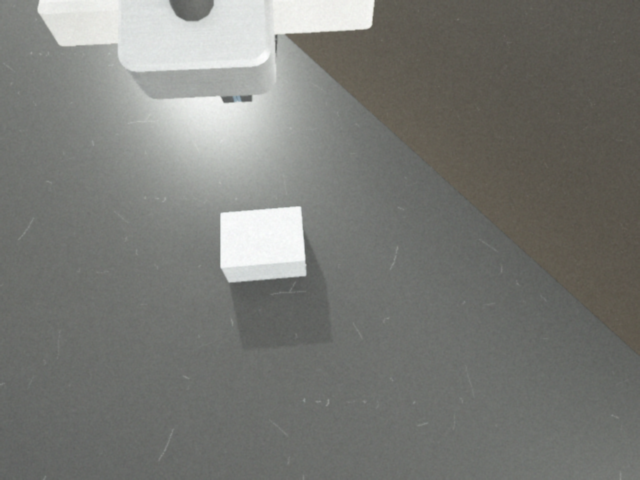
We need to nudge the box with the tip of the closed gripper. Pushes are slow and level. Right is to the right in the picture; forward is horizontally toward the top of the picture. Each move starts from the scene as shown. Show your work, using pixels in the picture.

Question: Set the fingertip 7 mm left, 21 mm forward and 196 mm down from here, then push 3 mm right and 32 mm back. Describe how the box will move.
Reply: Center of mass: (264, 245)
Path: (262, 202) to (263, 230)
The line of the push goes through the center of mass.
That leaves almost no lever to turn it.
Answer: It slides along with almost no turn.

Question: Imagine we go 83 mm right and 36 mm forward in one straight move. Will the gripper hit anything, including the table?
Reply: Path of the gripper's tip: (237, 88) to (359, 47)
Height above the table: 214 mm to 214 mm
Nothing is in the way.
Answer: No

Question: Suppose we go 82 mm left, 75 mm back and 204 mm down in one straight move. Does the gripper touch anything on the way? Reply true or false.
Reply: Path of the gripper's tip: (237, 88) to (183, 291)
Height above the table: 214 mm to 10 mm
Nothing is in the way.
Answer: false

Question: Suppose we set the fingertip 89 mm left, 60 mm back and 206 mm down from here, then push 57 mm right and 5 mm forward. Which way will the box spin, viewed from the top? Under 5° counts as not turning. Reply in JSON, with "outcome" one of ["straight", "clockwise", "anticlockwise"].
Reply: Center of mass: (264, 245)
Path: (178, 278) to (235, 273)
Looking along the push, its line passes 23 mm right of the center of mass.
Pushing on the right turns it counterclockwise.
Answer: {"outcome": "anticlockwise"}

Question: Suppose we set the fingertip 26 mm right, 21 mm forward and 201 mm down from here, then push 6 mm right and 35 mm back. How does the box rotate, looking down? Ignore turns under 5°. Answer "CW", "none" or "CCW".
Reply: Center of mass: (264, 245)
Path: (294, 205) to (299, 234)
Looking along the push, its line passes 37 mm left of the center of mass.
Pushing on the left turns it clockwise.
Answer: CW

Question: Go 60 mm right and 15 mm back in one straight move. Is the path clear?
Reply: Path of the gripper's tip: (237, 88) to (326, 105)
Height above the table: 214 mm to 214 mm
Nothing is in the way.
Answer: Yes.
